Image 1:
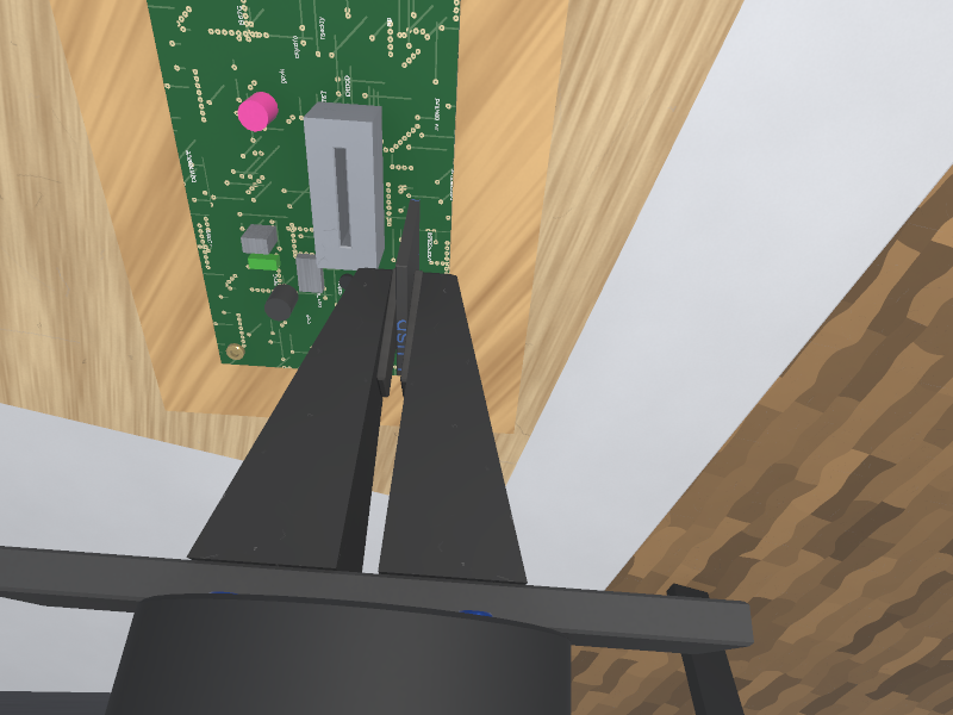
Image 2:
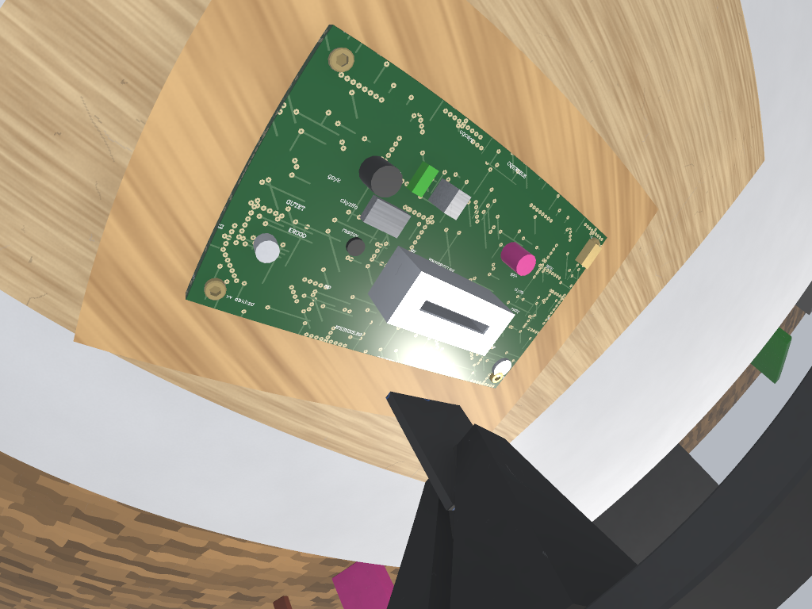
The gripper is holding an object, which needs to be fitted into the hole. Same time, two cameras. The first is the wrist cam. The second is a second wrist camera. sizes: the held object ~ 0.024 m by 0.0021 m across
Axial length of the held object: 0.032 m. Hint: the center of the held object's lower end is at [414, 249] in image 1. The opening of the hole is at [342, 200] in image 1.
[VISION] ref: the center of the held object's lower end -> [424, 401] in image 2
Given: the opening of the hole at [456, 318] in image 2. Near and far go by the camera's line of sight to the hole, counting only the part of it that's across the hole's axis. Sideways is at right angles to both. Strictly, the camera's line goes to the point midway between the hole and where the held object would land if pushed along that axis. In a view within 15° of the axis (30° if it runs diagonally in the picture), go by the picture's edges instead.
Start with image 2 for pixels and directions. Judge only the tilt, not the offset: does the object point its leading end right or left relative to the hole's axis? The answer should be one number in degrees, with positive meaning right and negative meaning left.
1
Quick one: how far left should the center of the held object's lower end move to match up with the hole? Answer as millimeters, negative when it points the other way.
-19
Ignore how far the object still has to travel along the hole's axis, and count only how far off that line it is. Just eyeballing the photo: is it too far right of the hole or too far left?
It's too far left.
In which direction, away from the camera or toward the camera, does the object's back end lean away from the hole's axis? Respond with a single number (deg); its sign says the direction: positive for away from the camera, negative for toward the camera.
1
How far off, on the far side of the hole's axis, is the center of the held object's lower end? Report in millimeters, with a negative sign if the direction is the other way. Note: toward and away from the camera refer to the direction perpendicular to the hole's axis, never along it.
3
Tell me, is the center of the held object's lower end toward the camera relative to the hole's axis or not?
no
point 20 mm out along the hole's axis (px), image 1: [323, 235]
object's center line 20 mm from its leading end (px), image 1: [407, 292]
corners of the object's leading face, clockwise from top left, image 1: [410, 198], [419, 199], [418, 296], [409, 296]
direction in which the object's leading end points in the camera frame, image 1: [0.00, -0.57, 0.82]
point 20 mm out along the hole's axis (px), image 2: [498, 366]
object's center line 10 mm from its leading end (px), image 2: [442, 430]
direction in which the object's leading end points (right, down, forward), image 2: [-0.39, -0.56, 0.73]
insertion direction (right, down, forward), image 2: [-0.40, -0.53, 0.75]
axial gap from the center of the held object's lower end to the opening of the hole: 13 mm
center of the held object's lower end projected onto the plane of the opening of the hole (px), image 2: [403, 368]
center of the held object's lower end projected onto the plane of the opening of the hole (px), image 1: [420, 226]
